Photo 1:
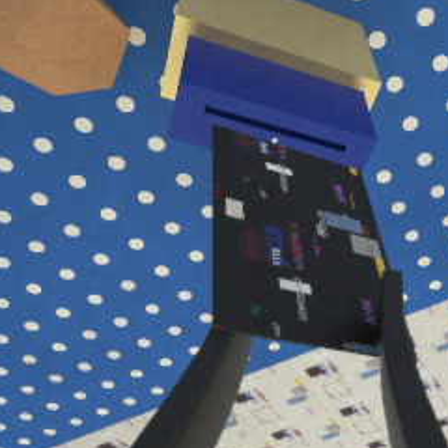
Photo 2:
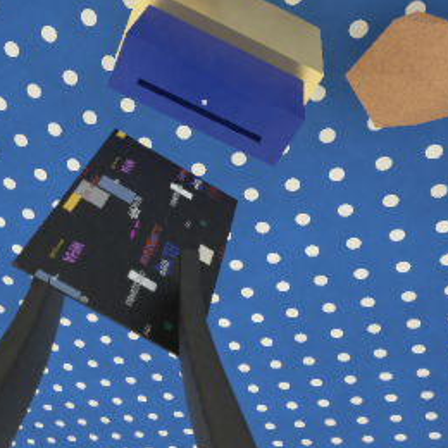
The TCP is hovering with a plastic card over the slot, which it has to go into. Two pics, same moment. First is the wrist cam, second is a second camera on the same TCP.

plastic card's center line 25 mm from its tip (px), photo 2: (161, 198)
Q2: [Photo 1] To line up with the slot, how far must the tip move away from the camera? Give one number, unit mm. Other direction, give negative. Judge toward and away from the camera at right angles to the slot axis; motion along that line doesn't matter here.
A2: 9.3
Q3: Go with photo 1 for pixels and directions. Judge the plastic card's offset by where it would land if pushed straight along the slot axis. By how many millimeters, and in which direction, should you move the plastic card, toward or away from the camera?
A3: 9.3 mm away from the camera
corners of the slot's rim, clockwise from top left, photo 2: (138, 78), (262, 138), (259, 143), (136, 84)
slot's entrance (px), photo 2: (199, 111)
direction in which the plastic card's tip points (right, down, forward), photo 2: [0.25, -0.58, 0.77]
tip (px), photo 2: (176, 165)
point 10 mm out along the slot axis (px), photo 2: (196, 121)
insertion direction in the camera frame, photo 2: [0.20, -0.62, 0.76]
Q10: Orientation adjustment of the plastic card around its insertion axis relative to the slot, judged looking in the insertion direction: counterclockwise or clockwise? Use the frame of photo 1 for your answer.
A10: counterclockwise
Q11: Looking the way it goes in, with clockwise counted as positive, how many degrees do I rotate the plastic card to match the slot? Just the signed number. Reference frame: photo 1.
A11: -4
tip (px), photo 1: (290, 149)
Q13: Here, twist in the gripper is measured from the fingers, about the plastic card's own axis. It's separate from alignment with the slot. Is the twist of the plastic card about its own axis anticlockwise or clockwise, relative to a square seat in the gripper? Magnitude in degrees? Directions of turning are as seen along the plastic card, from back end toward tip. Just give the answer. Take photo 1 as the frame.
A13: clockwise, 27°
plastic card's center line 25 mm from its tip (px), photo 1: (297, 193)
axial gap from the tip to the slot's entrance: 29.5 mm
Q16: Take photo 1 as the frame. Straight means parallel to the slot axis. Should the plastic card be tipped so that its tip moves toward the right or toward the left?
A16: Its tip should move toward the right.
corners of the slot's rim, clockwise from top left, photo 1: (205, 106), (346, 146), (343, 152), (204, 112)
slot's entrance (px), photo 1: (277, 130)
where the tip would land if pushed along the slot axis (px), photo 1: (286, 107)
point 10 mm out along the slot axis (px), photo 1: (278, 143)
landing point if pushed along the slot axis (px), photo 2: (189, 131)
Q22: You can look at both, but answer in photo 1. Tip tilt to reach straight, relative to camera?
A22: 2° away from the camera.
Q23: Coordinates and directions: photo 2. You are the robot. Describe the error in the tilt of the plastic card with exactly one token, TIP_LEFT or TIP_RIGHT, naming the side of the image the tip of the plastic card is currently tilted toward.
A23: TIP_RIGHT
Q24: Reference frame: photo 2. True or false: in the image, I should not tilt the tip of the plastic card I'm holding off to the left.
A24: False
